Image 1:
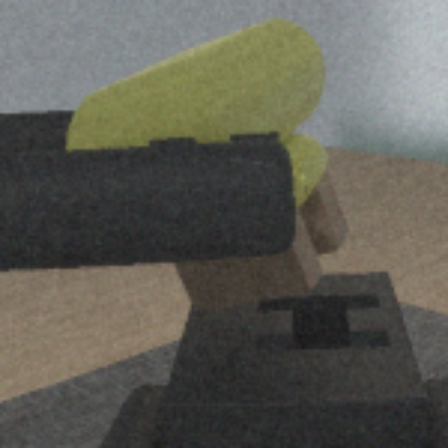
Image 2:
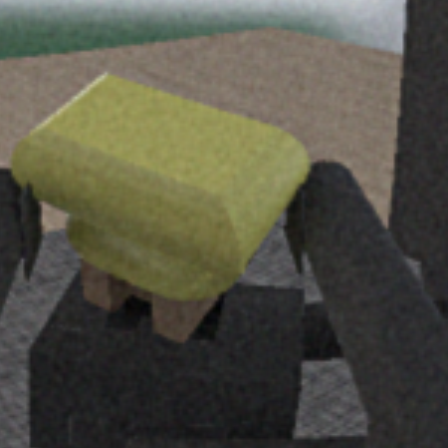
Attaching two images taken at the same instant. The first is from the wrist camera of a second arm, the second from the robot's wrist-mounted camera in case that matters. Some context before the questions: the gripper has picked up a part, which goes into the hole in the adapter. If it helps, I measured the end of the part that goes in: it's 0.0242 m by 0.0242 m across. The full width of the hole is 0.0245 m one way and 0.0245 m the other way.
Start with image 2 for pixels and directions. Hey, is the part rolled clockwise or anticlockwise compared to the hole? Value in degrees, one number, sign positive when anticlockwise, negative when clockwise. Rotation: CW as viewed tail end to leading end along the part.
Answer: -21
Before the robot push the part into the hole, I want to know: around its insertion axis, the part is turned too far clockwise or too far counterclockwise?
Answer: Too far clockwise
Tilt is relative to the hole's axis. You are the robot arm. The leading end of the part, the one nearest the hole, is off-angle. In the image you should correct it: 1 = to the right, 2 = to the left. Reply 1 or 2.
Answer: 2
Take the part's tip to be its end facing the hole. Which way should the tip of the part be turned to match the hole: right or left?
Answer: Left
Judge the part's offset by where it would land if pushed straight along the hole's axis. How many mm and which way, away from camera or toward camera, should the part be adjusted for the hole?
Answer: 8.2 mm away from the camera.
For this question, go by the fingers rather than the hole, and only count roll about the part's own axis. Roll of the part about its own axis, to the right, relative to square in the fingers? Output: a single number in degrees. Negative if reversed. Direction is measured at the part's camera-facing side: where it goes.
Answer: -32
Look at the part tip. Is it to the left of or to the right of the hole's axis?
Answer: Left
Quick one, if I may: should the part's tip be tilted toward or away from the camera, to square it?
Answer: Toward
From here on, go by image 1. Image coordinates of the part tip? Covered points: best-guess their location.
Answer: [276, 273]
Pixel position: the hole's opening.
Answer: [320, 320]
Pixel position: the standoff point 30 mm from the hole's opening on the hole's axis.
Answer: [317, 171]
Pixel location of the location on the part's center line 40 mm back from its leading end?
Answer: [197, 77]
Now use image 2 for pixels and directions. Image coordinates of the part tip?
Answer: [163, 288]
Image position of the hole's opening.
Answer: [168, 307]
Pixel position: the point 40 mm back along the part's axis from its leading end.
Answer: [158, 148]
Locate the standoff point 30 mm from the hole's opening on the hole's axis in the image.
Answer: [175, 192]
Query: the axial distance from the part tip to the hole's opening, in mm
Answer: 10.0 mm
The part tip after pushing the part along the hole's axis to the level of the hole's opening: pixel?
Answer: [160, 325]
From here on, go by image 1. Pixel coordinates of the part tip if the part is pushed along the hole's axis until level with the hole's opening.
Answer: [277, 321]
